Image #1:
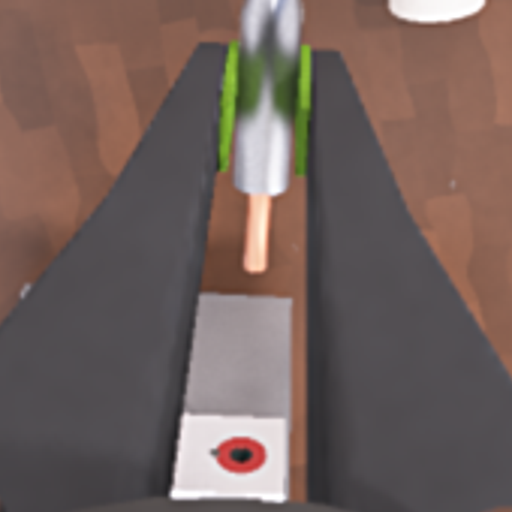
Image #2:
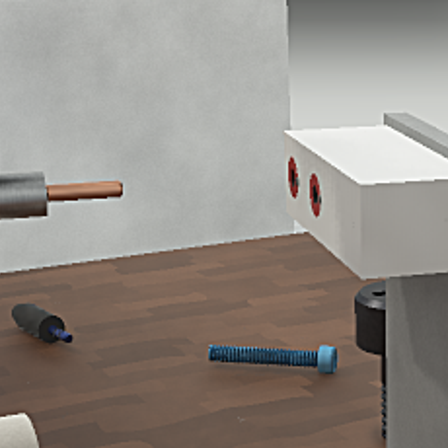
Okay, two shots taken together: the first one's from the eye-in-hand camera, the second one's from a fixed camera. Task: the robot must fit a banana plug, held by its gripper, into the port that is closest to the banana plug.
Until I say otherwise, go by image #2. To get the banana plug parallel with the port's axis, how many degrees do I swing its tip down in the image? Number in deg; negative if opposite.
0
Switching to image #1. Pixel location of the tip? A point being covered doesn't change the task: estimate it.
x=254, y=268
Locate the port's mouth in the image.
x=241, y=454
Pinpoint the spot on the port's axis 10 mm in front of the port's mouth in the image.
x=243, y=412
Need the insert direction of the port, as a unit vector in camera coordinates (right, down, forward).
[-0.08, 0.94, 0.33]
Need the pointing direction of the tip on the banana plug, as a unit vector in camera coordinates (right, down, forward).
[-0.08, 0.94, 0.33]
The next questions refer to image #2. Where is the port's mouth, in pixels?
x=293, y=177
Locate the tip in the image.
x=122, y=188
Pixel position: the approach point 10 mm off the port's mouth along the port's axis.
x=253, y=180
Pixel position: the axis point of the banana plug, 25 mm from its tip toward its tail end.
x=14, y=195
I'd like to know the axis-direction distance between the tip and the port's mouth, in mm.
42 mm
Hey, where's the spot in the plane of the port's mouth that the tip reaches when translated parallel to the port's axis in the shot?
x=292, y=177
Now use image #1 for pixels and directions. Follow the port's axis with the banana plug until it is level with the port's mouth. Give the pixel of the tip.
x=242, y=454
